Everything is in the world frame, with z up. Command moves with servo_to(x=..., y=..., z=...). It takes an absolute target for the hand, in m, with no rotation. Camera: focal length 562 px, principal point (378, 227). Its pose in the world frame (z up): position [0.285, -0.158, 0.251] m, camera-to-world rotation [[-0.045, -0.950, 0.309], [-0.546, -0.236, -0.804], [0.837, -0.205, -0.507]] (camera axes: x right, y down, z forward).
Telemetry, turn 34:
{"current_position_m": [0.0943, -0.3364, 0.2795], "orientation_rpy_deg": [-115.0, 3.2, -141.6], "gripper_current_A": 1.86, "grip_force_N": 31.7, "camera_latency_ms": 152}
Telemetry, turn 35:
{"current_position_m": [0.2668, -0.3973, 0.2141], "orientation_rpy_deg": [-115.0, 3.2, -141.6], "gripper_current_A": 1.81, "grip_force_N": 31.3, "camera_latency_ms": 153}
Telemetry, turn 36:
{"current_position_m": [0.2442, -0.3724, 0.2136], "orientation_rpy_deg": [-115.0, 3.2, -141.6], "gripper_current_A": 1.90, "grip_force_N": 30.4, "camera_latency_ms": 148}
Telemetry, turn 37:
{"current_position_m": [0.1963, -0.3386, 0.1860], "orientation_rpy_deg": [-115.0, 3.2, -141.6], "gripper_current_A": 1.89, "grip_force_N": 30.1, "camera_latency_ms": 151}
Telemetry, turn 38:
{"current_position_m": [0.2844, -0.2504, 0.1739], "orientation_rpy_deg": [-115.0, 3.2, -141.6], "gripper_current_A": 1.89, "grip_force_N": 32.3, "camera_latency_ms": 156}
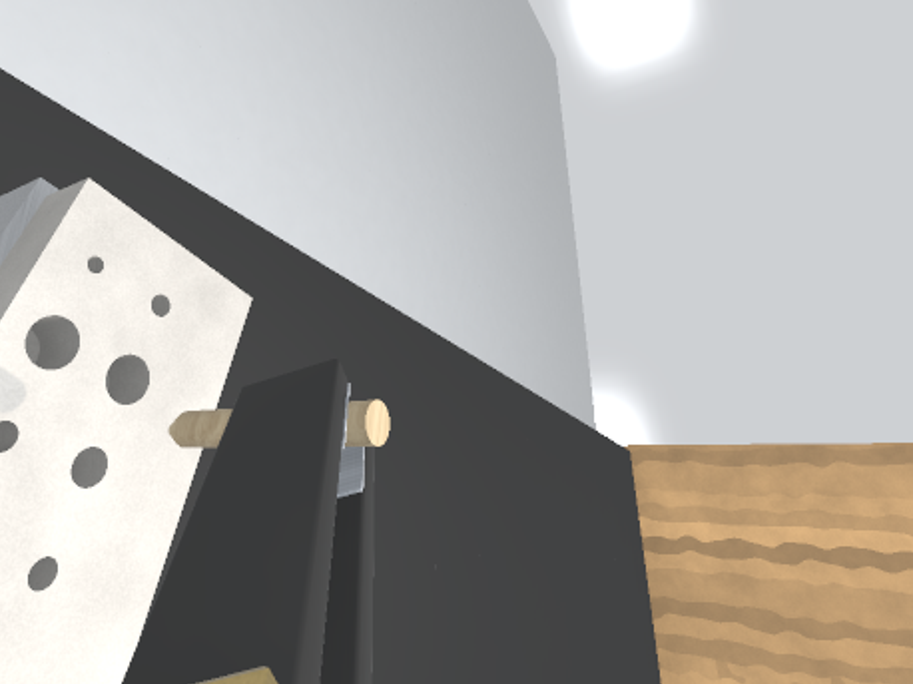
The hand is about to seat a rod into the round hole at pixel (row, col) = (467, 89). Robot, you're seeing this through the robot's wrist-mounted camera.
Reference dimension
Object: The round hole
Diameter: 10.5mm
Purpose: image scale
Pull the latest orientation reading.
[-115.0, 3.2, -141.6]

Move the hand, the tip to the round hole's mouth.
servo_to(x=0.2753, y=-0.2564, z=0.1317)
